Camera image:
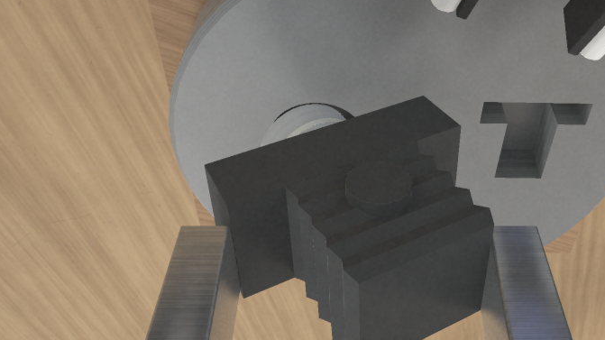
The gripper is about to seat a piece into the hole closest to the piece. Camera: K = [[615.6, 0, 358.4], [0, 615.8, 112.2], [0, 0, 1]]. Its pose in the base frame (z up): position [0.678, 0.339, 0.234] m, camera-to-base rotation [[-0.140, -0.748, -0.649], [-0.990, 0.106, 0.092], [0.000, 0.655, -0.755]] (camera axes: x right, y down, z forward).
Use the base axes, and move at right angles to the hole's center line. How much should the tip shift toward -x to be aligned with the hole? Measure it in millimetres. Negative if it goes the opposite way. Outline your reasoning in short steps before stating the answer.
Move to the right ≈ 3.4 mm, along [-0.25, -0.97, 0.00]
Move further from the camera ≈ 11.6 mm, along [-0.97, 0.25, 0.00]
x: 3.4 × -0.25 + 11.6 × -0.97 = -12.1 mm
=> +12.1
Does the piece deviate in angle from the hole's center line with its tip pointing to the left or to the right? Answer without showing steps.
left
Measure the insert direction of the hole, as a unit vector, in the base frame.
[0.00, 0.00, -1.00]
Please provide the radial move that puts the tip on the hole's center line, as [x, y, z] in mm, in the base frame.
[-12.1, -0.4, 0.0]
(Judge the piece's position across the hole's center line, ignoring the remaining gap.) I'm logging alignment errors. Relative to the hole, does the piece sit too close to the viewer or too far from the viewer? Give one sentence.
It sits too close to the viewer.
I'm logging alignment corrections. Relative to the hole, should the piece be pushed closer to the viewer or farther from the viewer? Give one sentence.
It should be pushed farther from the viewer.
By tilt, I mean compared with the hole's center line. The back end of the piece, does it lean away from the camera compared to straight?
No
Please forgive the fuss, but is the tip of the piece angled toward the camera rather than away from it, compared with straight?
No
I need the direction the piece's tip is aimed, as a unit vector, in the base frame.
[-0.05, 0.50, -0.87]
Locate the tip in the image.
[303, 145]
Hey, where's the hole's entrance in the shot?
[317, 139]
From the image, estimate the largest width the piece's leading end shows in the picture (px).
93
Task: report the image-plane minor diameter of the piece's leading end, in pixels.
69
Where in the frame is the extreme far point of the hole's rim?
[314, 171]
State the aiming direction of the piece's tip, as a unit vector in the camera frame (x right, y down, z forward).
[-0.48, -0.48, 0.73]
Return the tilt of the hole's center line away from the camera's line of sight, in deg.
44
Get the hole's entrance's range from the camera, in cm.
16.2 cm
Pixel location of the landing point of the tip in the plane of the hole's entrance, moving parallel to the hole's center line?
[307, 104]
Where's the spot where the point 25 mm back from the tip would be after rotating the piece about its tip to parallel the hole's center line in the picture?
[294, 231]
